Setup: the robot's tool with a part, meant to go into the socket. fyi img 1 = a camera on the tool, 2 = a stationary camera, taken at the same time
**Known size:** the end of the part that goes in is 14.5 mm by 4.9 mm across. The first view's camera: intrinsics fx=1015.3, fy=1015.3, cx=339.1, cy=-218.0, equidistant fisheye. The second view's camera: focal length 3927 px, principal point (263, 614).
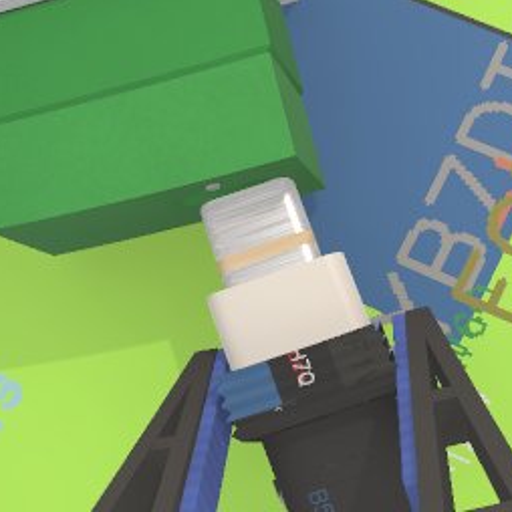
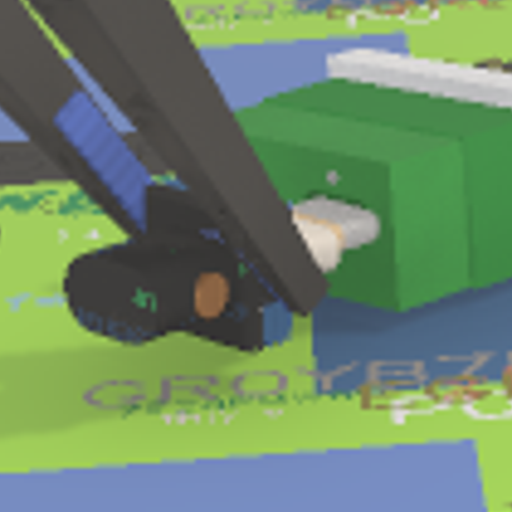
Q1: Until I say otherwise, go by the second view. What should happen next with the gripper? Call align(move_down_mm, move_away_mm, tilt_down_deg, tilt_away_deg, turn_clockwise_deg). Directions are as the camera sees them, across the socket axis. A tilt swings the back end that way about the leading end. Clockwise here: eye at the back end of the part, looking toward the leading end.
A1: align(-1.7, 2.8, -1, 6, -6)
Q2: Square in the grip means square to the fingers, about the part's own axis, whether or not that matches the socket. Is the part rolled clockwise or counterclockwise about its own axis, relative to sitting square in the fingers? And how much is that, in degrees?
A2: 5° clockwise
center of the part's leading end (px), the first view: (245, 193)
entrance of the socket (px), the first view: (223, 193)
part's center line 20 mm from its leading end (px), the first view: (290, 319)
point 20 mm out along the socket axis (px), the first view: (254, 323)
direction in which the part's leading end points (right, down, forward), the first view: [-0.34, -0.73, 0.59]
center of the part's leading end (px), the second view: (346, 218)
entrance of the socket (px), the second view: (335, 210)
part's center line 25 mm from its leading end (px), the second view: (240, 255)
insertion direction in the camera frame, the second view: [0.74, -0.30, 0.61]
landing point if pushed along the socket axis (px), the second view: (349, 217)
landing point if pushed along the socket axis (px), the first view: (244, 188)
